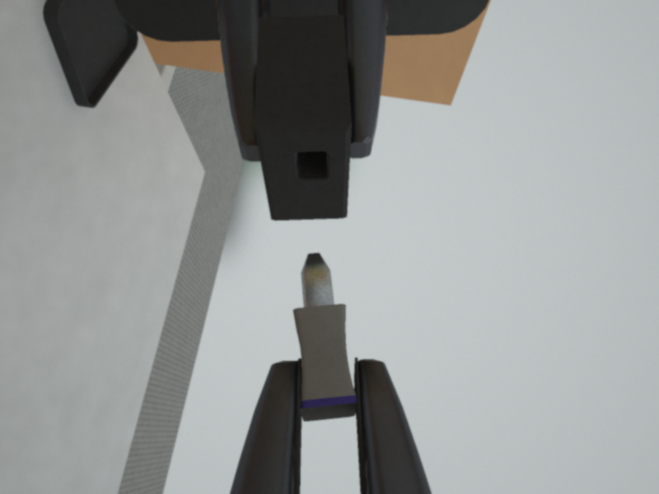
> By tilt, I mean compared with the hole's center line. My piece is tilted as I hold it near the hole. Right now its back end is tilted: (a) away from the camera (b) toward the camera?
a

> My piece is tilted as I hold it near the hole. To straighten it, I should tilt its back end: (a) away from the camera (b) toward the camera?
b

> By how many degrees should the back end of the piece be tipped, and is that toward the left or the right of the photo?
4°, toward the left.

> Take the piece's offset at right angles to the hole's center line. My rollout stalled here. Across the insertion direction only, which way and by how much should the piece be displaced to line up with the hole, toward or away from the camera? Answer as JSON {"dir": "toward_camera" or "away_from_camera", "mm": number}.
{"dir": "toward_camera", "mm": 9.1}
